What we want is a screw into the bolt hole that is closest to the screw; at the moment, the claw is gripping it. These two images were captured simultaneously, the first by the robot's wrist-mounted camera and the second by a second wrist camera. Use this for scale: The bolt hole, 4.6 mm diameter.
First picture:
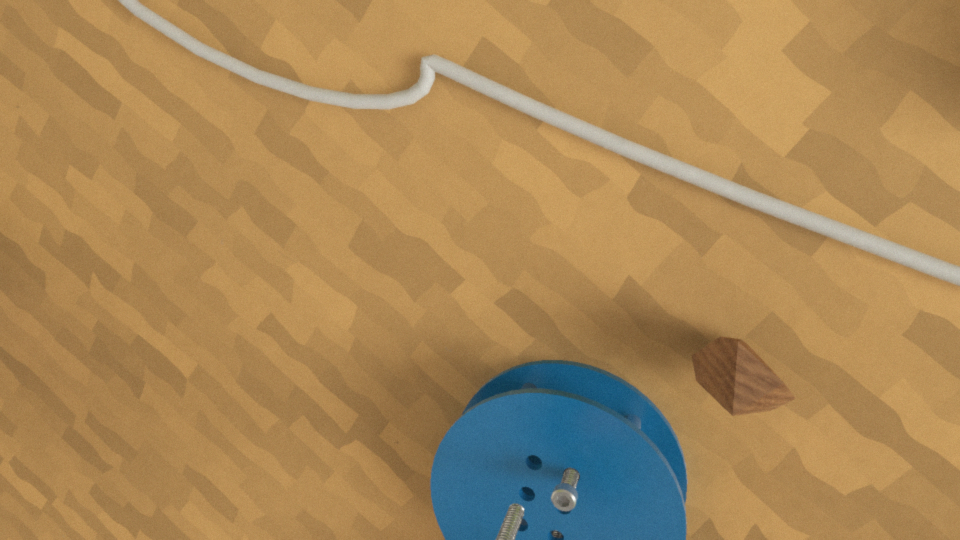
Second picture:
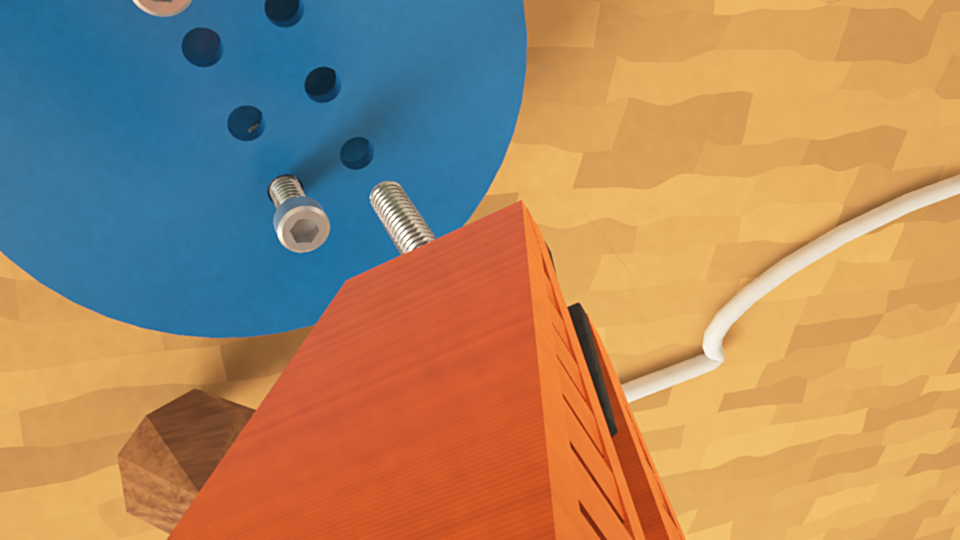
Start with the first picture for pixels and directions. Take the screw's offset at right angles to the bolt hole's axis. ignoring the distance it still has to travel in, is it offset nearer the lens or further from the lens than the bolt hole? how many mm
further from the lens, 2.4 mm
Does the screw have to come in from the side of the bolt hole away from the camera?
Yes
